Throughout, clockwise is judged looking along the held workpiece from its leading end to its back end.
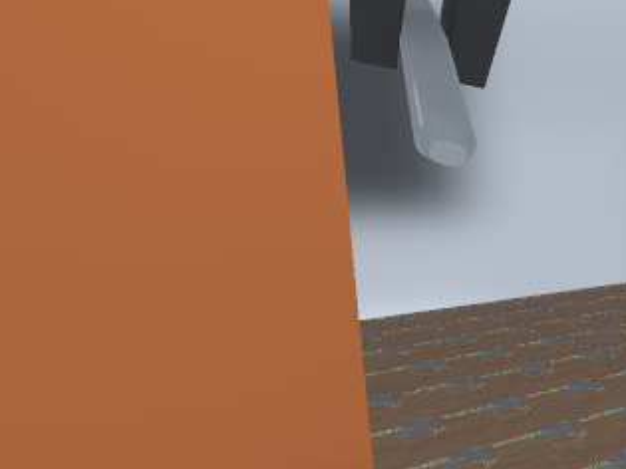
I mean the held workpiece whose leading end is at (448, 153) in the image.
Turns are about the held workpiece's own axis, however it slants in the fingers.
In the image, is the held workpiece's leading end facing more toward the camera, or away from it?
Toward
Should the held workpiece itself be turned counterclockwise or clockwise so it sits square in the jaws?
Counterclockwise
